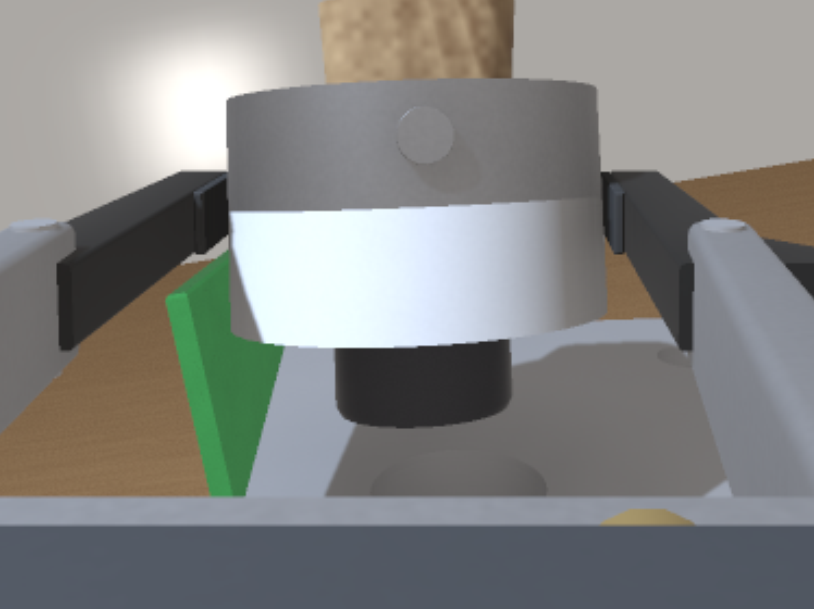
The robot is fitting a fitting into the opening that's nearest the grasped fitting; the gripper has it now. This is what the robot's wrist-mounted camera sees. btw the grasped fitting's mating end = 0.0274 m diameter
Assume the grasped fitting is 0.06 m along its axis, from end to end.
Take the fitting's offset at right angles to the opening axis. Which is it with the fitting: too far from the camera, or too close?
Too close to the camera, 4.9 mm.

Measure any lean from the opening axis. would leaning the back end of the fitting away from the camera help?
no

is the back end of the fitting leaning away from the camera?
yes

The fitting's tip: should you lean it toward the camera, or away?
away

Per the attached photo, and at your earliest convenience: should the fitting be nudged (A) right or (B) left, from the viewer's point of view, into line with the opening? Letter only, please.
A

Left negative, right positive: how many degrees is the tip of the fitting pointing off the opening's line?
2°
